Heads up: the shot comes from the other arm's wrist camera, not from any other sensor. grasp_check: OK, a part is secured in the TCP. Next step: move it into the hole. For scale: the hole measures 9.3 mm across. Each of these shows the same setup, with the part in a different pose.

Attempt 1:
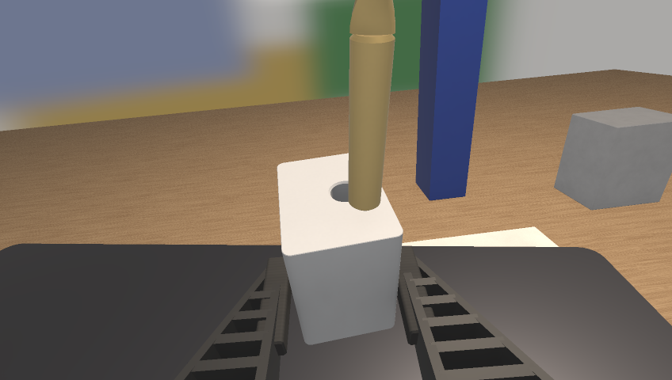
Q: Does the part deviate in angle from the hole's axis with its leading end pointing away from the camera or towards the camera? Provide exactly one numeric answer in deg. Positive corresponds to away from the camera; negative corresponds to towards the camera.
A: 0
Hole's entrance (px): (345, 190)
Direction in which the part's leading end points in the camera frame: [0.02, 0.79, 0.61]

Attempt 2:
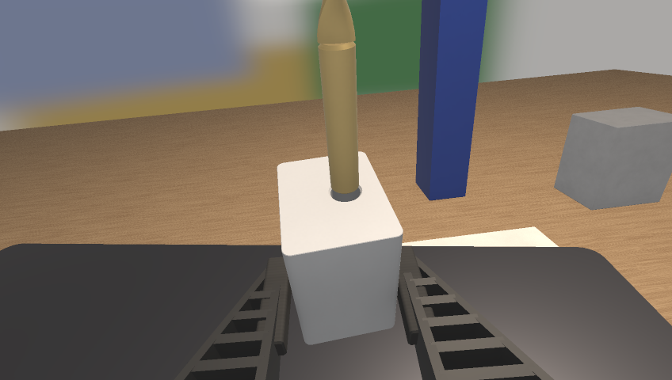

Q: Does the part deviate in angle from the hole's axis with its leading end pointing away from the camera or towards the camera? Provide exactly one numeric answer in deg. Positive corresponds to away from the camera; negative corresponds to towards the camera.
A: 0
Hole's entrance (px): (345, 190)
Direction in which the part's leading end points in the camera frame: [0.06, 0.79, 0.61]

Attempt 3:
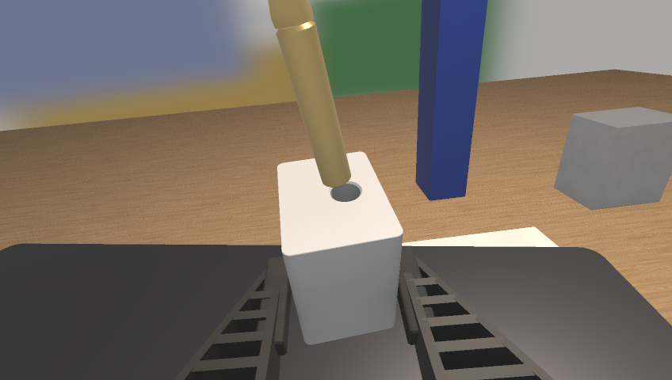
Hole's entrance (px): (345, 190)
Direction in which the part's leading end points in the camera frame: [0.22, 0.77, 0.60]

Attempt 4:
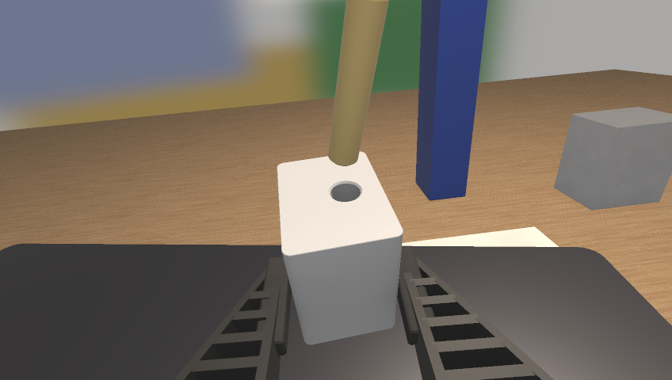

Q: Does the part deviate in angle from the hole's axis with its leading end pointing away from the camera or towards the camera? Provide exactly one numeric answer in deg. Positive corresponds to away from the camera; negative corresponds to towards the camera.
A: 4
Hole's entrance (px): (345, 190)
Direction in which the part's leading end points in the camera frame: [-0.11, 0.75, 0.66]

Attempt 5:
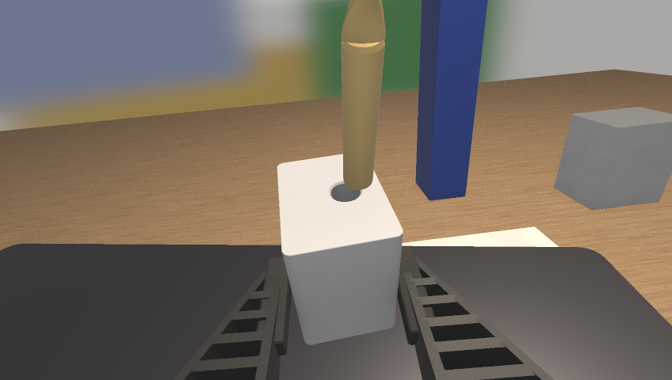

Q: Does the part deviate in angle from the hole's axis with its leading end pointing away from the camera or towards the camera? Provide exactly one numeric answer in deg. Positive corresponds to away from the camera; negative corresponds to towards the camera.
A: 12
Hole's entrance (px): (345, 190)
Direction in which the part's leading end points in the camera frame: [0.03, 0.64, 0.77]

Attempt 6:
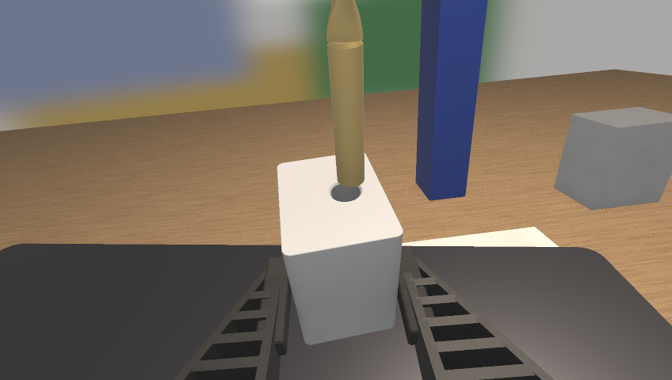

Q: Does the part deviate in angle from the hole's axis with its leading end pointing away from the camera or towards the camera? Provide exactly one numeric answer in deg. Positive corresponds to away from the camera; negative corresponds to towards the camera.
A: 1
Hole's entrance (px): (345, 190)
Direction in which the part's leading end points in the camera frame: [0.06, 0.78, 0.62]
